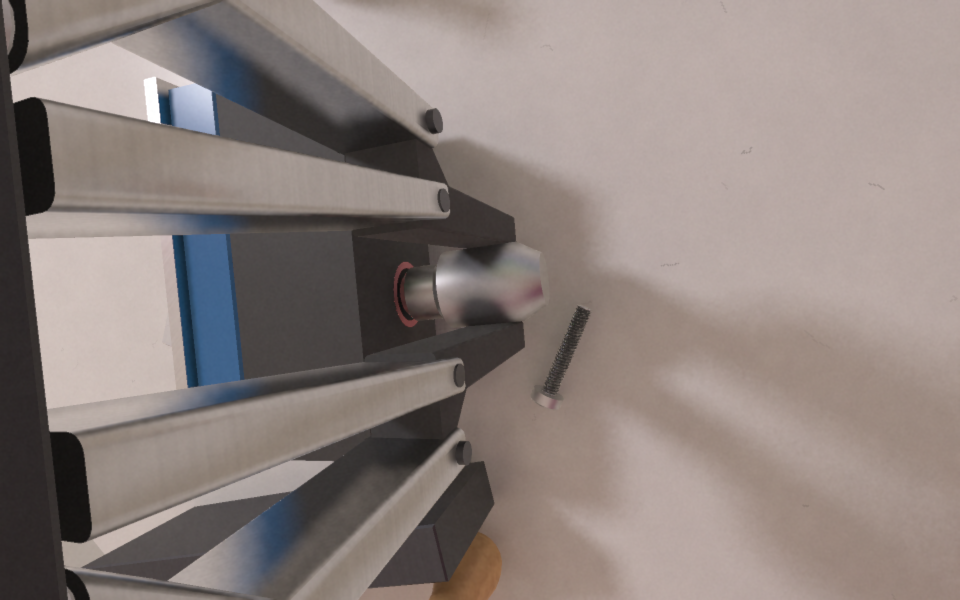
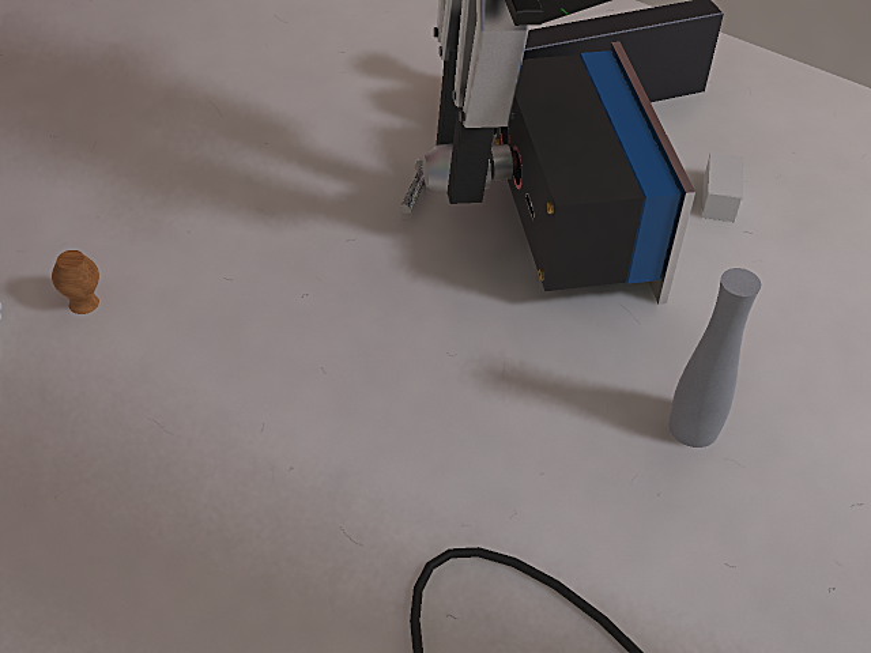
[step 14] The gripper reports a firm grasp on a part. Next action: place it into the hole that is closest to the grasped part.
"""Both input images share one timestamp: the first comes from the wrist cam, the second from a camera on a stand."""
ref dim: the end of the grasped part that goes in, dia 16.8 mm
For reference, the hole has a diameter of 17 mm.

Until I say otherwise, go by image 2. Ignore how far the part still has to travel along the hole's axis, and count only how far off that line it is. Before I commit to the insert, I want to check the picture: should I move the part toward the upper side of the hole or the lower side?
Move it toward the lower side in the picture.

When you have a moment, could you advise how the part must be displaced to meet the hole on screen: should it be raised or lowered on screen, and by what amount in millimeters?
Lowered, 4 mm

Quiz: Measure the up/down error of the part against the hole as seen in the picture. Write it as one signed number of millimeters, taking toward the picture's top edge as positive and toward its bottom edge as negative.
+4 mm

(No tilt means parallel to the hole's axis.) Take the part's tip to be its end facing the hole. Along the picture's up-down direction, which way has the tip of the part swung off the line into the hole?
Upward

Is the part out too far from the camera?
No

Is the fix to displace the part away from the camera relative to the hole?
Yes

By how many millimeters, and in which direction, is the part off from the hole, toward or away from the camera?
3 mm toward the camera
